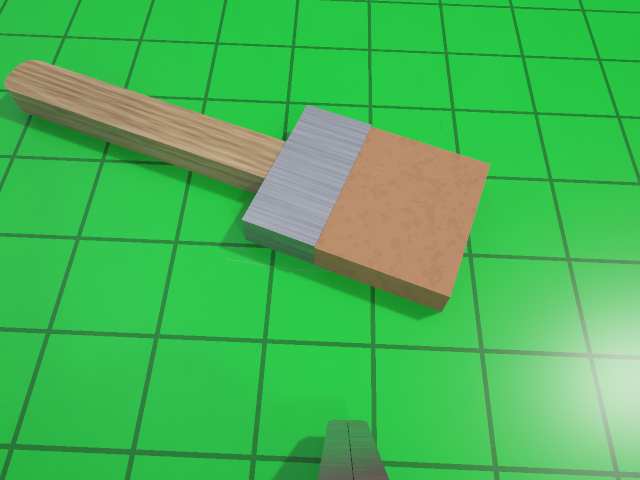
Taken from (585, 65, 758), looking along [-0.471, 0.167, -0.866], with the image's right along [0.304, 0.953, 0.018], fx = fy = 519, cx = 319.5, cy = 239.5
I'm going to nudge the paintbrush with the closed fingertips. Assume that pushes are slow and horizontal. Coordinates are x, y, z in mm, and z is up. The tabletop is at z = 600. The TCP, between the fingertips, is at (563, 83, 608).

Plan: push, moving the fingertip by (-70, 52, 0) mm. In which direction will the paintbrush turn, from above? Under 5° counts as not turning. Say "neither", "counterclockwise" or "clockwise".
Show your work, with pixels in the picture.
The push goes from (346, 427) to (419, 184).
In the picture, it goes mostly up.
The center of mass is at (280, 170).
The push's line passes right of the center of mass.
Pushing up, right of the center of mass, turns it counterclockwise.
Answer: counterclockwise
